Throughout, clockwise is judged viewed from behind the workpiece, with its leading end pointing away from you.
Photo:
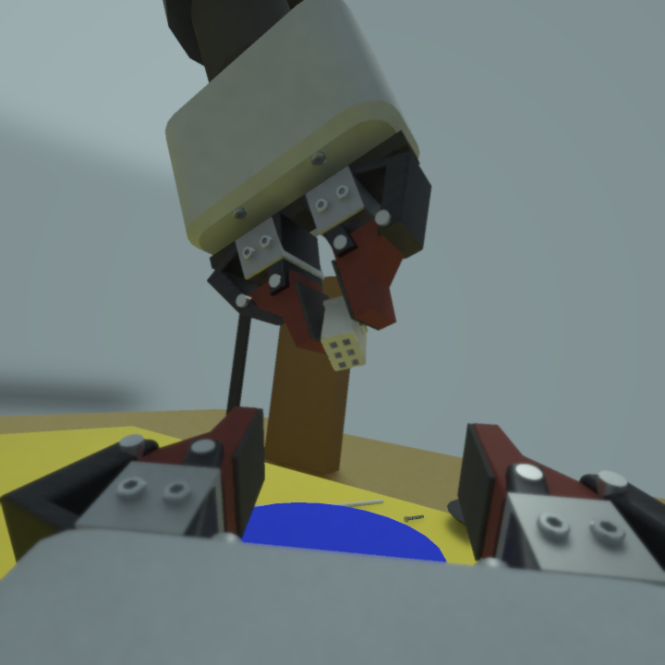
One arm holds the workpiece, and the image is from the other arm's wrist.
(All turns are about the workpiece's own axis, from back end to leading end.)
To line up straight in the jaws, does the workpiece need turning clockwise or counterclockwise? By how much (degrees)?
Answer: Clockwise, 14.5°
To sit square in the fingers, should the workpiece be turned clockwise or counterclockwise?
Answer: Clockwise
